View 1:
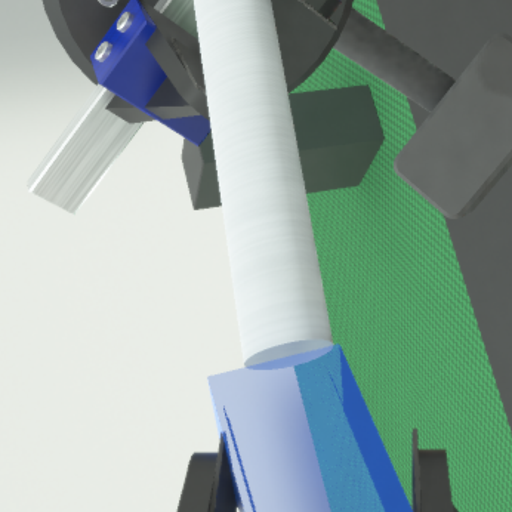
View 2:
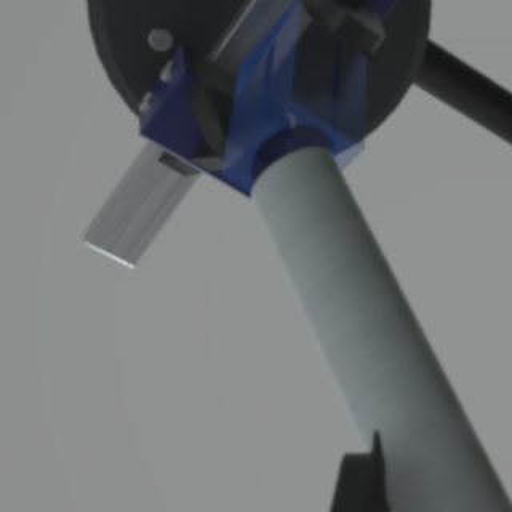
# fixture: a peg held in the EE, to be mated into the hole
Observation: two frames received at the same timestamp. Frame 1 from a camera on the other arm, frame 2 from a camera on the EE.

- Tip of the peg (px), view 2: (292, 177)
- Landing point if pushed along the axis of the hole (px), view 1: (304, 397)
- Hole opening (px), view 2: (292, 161)
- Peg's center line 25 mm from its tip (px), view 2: (348, 292)
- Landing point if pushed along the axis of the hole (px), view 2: (295, 140)
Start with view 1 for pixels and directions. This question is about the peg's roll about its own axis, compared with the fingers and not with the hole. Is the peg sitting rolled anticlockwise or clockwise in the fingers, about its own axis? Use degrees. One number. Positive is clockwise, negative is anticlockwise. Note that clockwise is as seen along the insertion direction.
-21
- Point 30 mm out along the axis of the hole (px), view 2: (280, 283)
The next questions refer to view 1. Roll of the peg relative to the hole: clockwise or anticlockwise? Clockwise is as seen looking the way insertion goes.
Clockwise
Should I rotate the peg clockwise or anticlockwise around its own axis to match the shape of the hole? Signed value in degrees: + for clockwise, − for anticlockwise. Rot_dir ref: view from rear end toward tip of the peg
-20
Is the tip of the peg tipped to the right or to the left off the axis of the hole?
Left
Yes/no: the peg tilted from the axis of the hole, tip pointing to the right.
No
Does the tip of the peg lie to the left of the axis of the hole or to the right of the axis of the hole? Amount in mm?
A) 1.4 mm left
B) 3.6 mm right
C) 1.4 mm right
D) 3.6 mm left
B
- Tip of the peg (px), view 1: (288, 355)
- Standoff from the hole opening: 9.9 mm
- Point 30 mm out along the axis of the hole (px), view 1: (236, 275)
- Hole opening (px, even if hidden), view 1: (278, 394)
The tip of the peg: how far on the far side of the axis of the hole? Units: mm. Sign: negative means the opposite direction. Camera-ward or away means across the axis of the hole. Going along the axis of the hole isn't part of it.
+2.8
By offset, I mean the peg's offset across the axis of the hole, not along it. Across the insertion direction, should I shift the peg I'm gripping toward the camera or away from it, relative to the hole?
I should shift it toward the camera.
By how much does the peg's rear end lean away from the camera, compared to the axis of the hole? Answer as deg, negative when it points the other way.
-22
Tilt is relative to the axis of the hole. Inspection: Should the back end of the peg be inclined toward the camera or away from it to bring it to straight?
The back end should be inclined 22° away from the camera.
